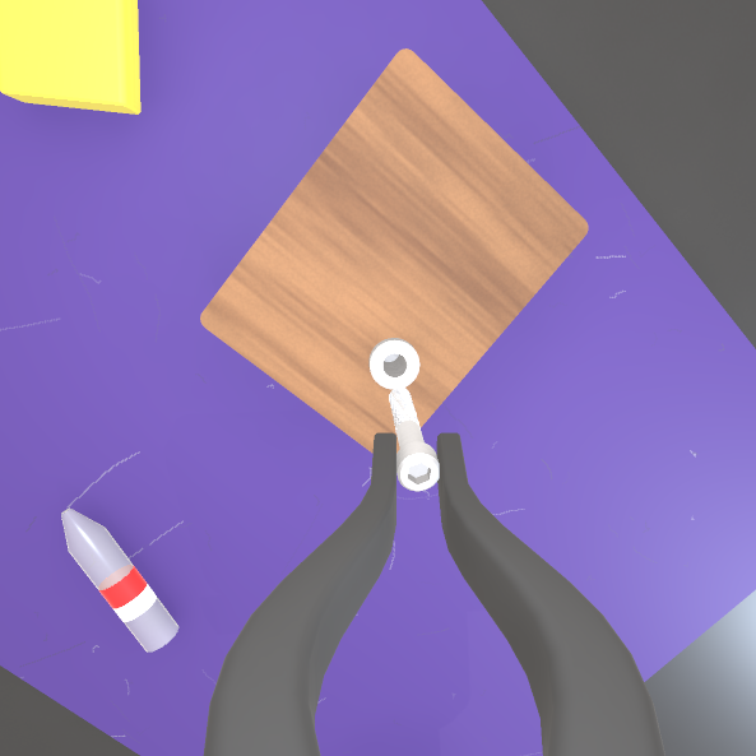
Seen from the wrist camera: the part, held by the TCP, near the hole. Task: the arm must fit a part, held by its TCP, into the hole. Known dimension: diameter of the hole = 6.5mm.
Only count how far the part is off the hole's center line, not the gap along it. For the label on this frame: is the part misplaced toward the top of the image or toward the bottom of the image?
Bottom
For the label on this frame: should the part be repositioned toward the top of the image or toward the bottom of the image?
Top
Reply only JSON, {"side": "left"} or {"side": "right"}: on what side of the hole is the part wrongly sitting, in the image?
{"side": "left"}
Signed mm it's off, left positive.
1 mm
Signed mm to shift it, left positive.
-1 mm
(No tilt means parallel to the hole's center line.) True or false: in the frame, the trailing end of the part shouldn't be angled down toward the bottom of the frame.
True
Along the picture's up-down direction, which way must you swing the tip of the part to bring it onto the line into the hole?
Downward
